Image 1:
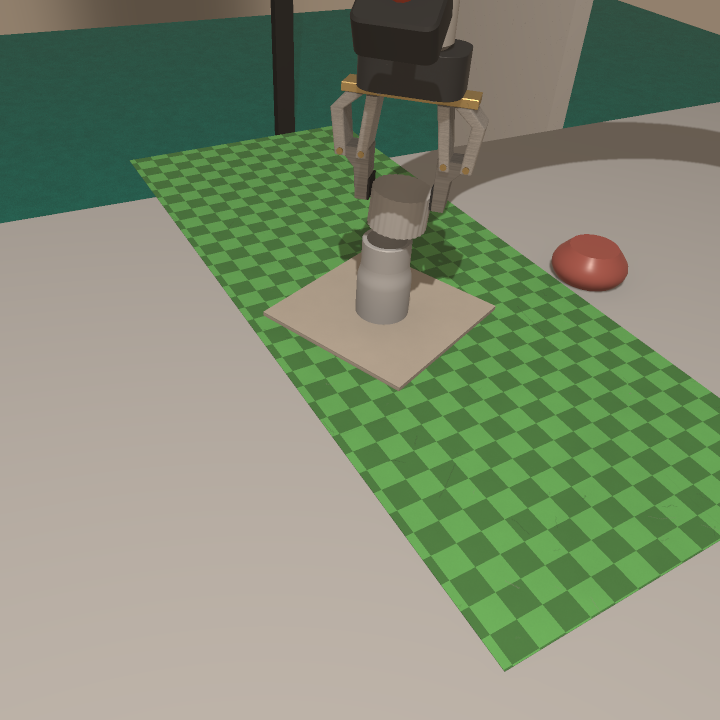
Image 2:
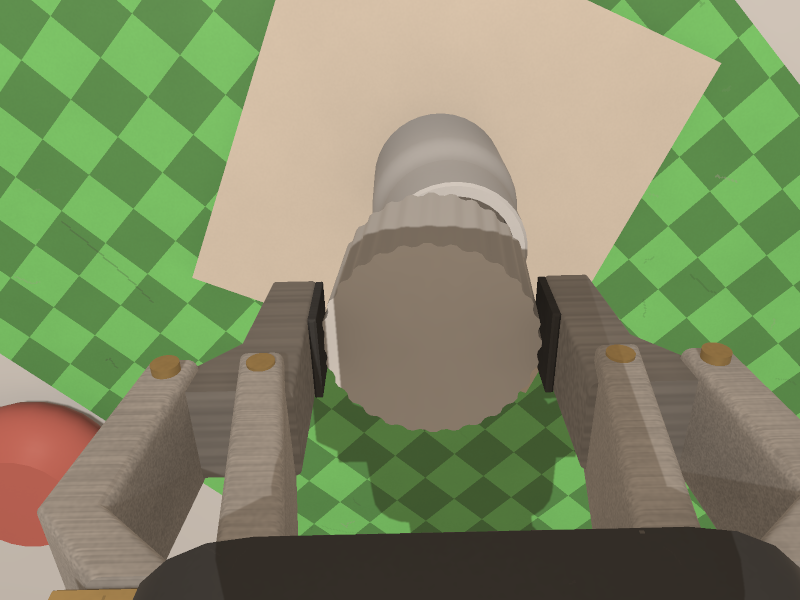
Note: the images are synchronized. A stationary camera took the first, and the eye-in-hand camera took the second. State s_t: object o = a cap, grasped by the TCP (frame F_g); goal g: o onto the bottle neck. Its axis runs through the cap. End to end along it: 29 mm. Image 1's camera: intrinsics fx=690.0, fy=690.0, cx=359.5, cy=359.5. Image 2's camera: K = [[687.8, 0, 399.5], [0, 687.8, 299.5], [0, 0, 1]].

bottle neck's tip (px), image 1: [387, 238]
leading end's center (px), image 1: [396, 223]
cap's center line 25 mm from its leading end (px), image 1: [402, 192]
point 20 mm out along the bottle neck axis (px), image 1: [389, 214]
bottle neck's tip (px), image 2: [453, 254]
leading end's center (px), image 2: [433, 281]
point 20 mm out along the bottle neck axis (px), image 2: [460, 290]
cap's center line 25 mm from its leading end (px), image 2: [430, 335]
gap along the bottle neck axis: 12.6 mm
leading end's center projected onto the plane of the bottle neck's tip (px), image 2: [431, 259]
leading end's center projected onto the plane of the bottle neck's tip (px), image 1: [395, 239]
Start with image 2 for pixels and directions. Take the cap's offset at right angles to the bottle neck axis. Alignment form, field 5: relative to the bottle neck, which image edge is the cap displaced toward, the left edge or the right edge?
Left edge
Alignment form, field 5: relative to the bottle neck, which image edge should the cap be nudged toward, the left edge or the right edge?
Right edge
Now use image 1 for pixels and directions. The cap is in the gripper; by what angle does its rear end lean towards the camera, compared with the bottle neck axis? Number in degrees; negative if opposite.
1
